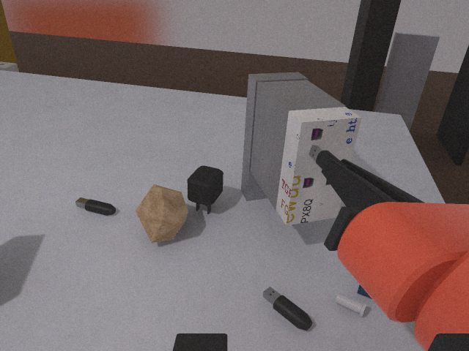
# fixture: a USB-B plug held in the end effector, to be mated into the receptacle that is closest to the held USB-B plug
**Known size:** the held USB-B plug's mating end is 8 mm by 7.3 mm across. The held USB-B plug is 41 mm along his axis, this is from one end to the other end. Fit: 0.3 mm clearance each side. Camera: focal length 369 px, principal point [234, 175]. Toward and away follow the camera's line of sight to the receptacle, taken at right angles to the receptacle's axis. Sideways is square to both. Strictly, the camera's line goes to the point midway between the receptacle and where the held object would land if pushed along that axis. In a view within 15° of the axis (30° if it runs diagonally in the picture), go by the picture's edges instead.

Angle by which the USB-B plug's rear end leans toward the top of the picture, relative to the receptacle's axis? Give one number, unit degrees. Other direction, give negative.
+2
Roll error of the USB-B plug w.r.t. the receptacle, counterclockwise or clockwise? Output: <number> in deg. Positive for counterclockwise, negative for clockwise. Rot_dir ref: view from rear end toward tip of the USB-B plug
-14
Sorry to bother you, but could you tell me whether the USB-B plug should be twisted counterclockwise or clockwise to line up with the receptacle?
Counterclockwise
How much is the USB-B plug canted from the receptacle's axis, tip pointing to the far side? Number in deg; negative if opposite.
-2
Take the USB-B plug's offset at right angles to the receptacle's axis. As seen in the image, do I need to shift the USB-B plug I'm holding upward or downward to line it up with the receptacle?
upward
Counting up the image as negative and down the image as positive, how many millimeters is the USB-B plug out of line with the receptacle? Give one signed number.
+9.7 mm
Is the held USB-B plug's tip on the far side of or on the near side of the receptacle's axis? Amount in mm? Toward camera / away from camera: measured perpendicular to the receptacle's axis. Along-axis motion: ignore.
8.3 mm to the far side
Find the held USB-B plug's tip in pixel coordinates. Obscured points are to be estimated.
[314, 150]
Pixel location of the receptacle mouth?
[317, 134]
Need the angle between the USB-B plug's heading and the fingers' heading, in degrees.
3
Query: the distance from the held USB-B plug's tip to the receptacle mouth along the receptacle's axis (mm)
0.3
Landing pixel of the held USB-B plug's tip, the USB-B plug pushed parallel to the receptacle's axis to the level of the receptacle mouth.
[314, 149]
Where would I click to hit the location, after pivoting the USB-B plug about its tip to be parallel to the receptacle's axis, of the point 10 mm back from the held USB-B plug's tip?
[320, 156]
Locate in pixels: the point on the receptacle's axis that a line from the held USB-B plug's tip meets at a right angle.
[317, 134]
